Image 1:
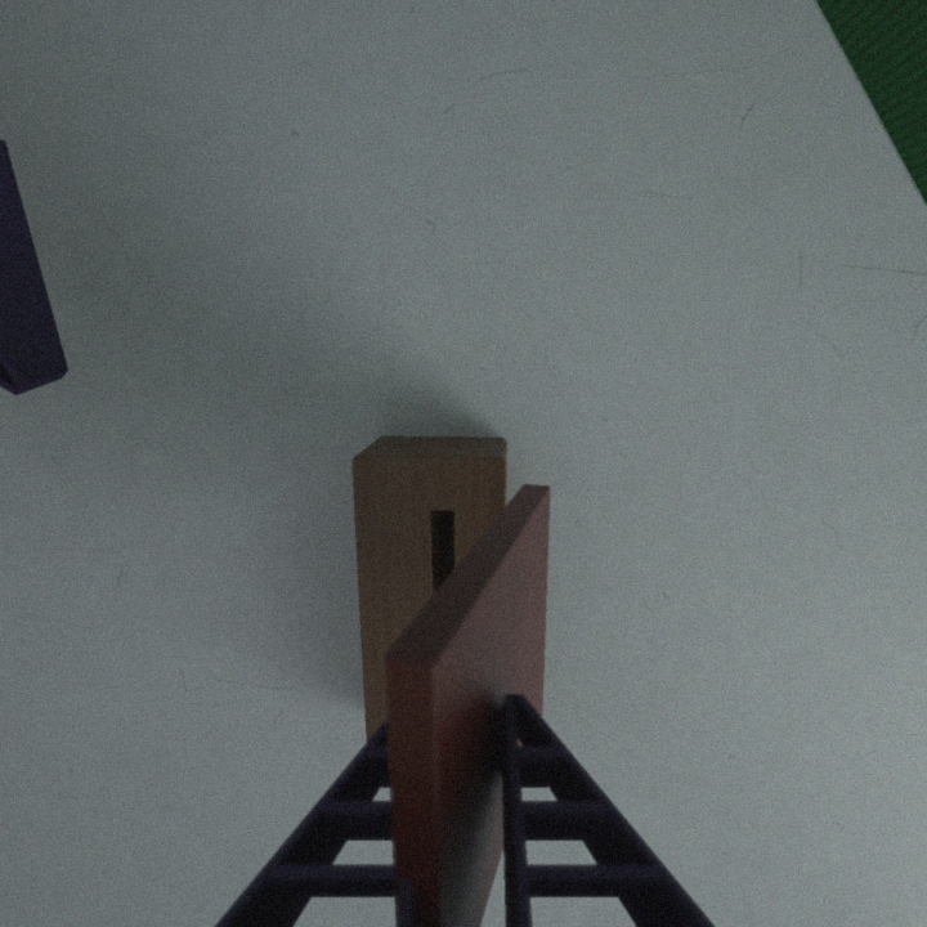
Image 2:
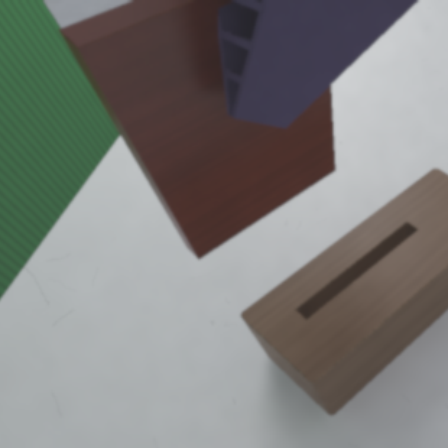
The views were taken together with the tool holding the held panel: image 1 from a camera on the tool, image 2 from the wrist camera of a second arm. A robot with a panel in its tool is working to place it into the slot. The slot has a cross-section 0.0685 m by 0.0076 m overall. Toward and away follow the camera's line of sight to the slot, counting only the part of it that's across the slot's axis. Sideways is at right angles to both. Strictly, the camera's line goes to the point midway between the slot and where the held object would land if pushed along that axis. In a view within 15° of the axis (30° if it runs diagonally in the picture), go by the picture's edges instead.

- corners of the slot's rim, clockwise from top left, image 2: (295, 309), (406, 221), (418, 229), (306, 319)
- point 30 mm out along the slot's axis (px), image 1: (430, 656)
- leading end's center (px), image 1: (533, 603)
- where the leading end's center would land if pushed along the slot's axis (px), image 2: (288, 257)
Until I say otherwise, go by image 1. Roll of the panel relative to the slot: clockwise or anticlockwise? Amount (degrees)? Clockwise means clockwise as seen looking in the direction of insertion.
0°
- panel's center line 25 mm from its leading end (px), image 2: (254, 161)
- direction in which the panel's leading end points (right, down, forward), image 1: [0.31, -0.23, 0.92]
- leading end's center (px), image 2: (266, 207)
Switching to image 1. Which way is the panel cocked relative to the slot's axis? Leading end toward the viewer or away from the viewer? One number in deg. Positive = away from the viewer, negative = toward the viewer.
-2
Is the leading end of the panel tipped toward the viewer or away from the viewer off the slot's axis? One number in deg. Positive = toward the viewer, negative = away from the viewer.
2
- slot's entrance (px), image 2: (359, 267)
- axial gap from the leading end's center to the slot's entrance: 30.3 mm
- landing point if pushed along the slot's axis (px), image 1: (531, 560)
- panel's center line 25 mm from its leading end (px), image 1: (512, 652)
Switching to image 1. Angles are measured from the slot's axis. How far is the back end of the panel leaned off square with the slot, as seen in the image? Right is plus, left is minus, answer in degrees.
-13°
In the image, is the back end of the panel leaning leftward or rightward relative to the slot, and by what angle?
Leftward, 13°
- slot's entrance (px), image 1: (443, 607)
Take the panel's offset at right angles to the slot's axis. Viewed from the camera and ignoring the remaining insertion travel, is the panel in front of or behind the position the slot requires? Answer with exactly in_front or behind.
in_front
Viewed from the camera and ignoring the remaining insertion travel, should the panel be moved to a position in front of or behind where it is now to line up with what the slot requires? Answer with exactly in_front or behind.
behind
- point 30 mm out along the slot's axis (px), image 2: (347, 218)
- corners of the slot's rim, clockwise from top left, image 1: (430, 510), (453, 511), (455, 697), (434, 696)
